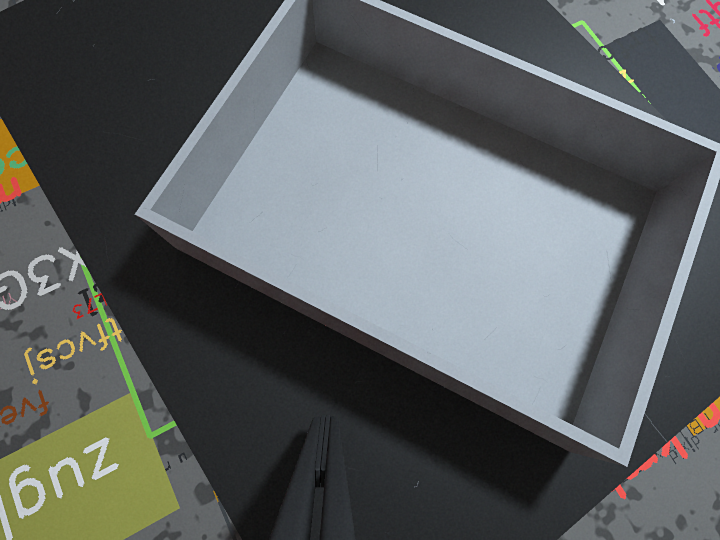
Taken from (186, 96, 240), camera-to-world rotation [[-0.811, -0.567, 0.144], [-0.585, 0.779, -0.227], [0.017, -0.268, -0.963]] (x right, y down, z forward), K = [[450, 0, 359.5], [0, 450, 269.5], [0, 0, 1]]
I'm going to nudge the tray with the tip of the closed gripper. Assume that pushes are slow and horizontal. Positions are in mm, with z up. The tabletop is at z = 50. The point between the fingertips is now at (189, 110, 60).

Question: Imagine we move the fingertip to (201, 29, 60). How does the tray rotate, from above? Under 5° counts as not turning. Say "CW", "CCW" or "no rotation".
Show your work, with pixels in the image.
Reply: The push goes from (325, 422) to (416, 241).
In the image, it goes mostly up.
The center of mass is at (430, 208).
The push's line passes through the center of mass.
Pushing up, through the center of mass, slides it with almost no turn.
Answer: no rotation
